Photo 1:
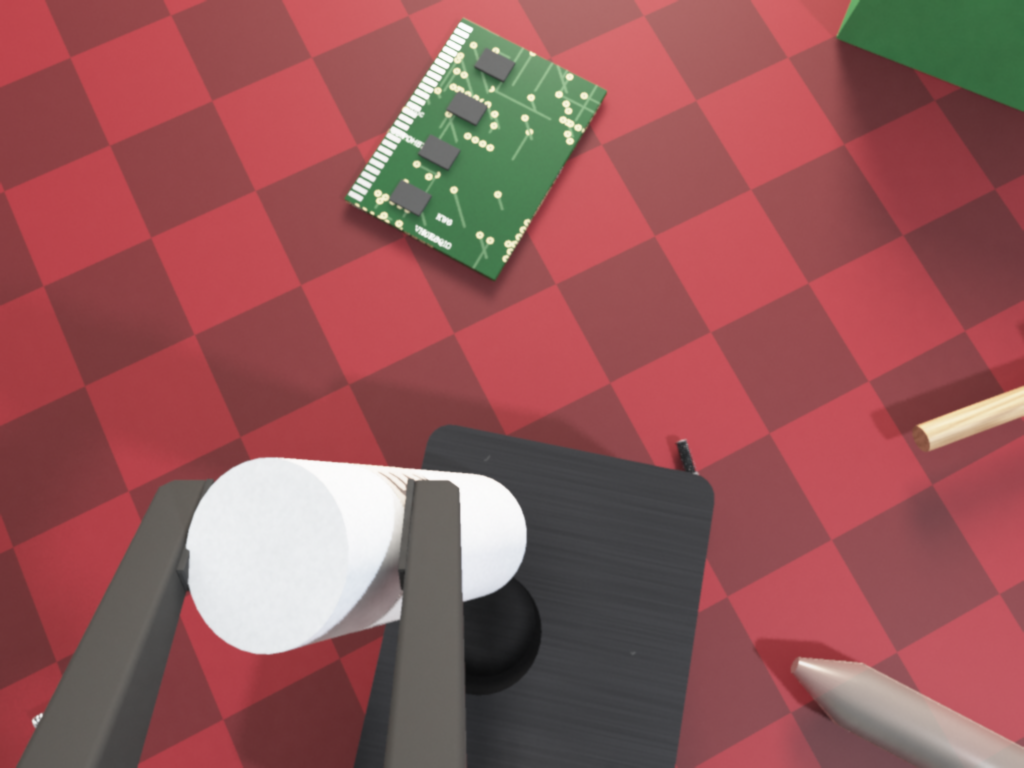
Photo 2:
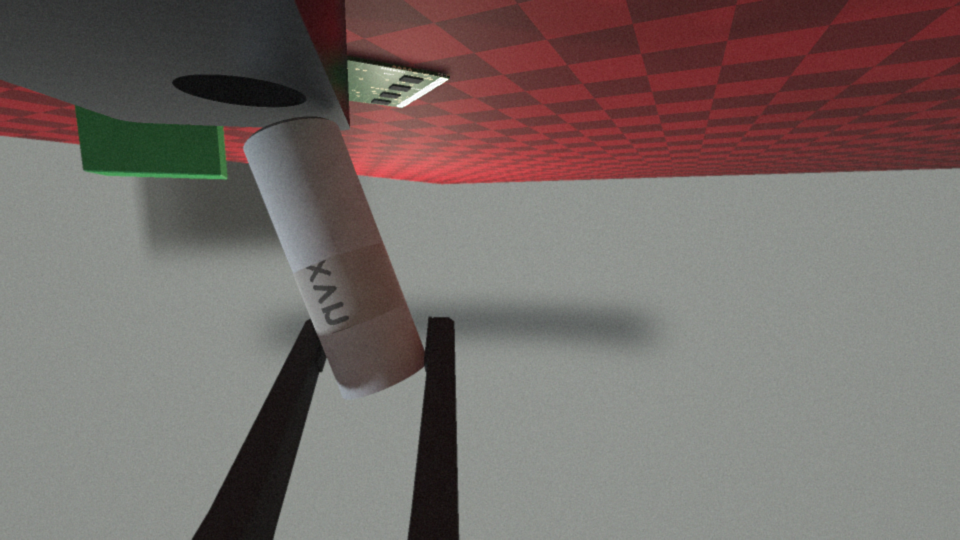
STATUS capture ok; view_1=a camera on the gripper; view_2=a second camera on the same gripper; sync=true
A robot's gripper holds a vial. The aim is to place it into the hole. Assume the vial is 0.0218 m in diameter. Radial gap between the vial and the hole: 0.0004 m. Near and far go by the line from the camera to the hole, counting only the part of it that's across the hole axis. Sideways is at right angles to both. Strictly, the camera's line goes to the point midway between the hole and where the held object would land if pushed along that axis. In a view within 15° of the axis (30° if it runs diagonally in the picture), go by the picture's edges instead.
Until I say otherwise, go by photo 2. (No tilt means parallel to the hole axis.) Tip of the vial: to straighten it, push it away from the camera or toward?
Toward

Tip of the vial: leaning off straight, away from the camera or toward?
Away

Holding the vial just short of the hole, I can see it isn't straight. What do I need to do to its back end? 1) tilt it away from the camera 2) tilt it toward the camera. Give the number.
1

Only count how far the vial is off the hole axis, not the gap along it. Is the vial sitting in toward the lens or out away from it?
out

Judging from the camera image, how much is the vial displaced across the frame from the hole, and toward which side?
8.6 mm toward the right

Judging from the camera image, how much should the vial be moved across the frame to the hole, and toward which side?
8.6 mm toward the left

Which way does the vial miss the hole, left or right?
right

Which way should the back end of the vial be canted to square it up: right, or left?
It should be canted left.
